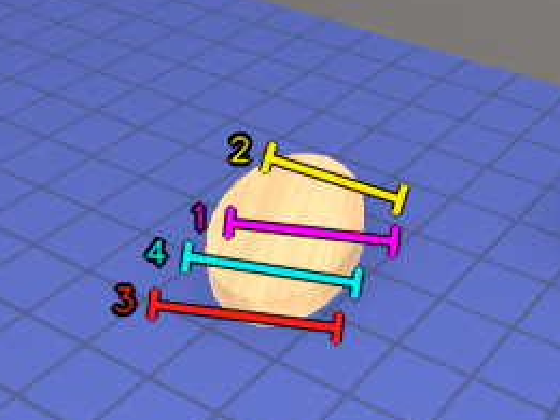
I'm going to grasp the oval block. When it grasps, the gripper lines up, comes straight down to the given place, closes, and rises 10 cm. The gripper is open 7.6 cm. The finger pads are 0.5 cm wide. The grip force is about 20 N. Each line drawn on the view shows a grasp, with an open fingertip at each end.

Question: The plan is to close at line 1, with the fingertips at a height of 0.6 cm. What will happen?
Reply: A finger hits the oval block on the way in.
